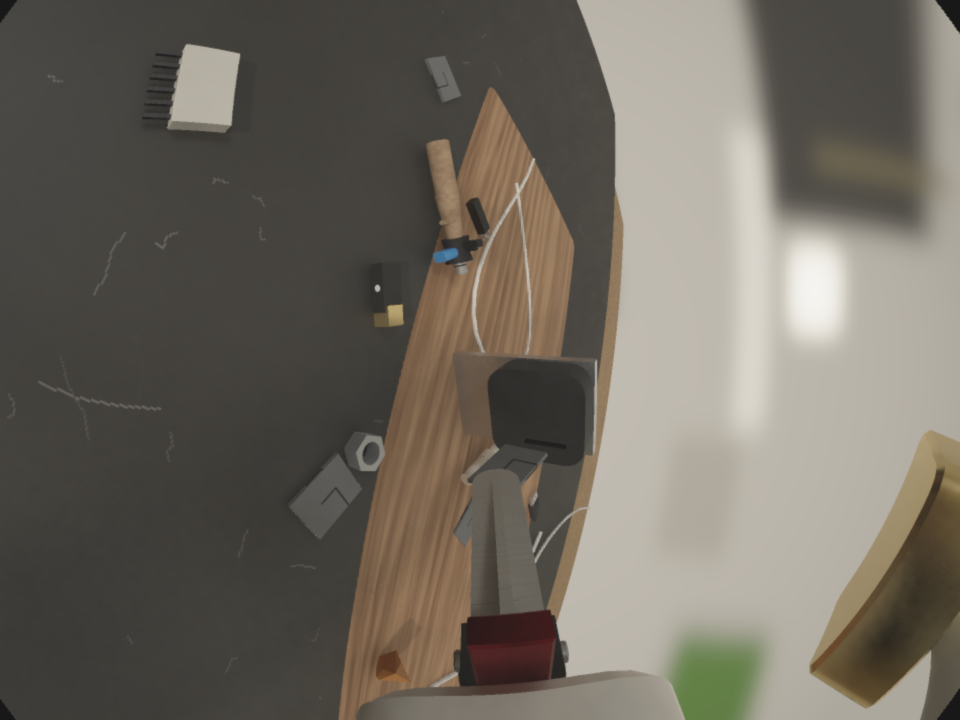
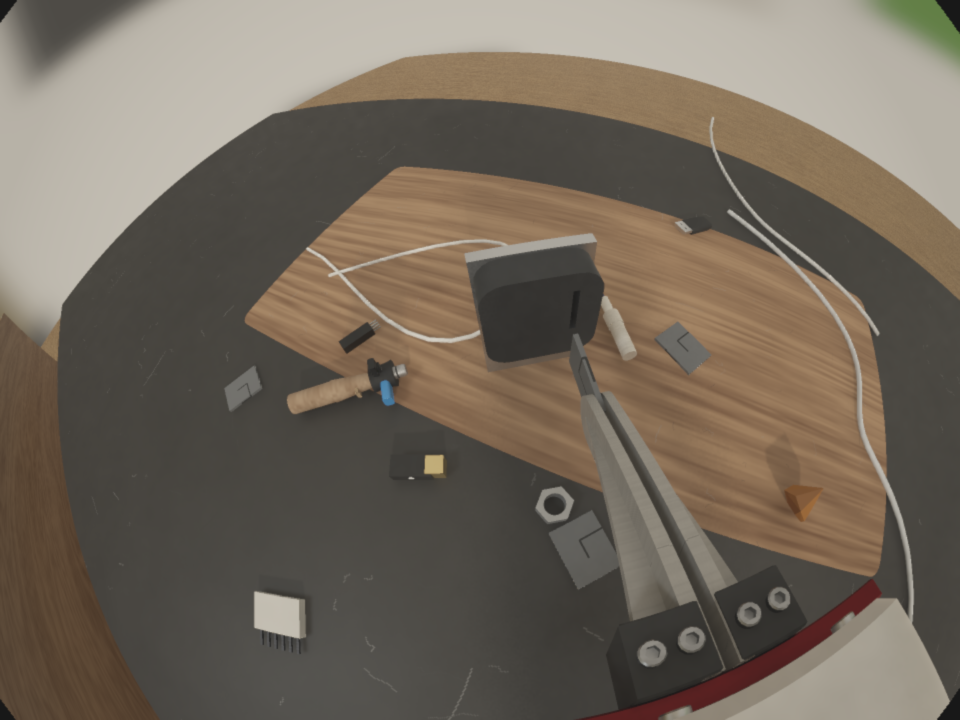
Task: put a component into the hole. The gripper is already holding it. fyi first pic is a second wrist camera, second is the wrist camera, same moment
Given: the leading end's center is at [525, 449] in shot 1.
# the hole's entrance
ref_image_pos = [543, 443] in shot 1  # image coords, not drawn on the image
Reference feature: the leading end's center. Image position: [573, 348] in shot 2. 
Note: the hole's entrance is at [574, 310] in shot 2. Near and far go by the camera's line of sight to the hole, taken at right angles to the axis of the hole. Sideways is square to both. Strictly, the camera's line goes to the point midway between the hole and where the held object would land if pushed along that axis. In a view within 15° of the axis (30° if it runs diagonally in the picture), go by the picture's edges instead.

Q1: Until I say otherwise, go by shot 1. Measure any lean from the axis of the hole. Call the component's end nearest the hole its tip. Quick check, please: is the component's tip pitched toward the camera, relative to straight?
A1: Yes

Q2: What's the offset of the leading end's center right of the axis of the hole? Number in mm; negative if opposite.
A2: -6

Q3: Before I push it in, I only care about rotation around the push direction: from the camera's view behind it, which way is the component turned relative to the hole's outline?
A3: Counterclockwise

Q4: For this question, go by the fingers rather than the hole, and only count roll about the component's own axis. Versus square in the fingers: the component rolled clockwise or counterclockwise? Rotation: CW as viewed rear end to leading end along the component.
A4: counterclockwise

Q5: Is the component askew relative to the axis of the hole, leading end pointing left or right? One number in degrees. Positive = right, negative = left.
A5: 4

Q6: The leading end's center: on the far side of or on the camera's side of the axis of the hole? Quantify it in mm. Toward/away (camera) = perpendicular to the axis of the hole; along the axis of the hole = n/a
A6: camera's side, 3 mm

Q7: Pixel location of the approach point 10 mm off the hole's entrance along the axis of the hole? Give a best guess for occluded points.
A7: [537, 453]

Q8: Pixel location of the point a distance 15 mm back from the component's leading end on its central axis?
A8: [509, 466]

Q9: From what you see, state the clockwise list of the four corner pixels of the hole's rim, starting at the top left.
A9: [522, 437], [566, 444], [566, 449], [522, 442]

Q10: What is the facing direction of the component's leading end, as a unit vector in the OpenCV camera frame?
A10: [0.59, -0.35, 0.73]

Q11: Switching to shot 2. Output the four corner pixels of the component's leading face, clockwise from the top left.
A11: [572, 334], [577, 333], [573, 359], [568, 360]

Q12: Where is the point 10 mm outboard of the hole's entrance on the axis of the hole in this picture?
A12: [581, 328]

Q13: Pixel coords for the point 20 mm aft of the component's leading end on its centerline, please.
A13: [588, 392]

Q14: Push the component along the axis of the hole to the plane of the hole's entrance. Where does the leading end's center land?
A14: [562, 317]

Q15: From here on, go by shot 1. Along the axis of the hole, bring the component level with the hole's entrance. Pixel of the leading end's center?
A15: [537, 434]

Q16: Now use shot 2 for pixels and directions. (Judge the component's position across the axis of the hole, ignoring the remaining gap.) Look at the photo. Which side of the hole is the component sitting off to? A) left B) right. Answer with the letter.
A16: A
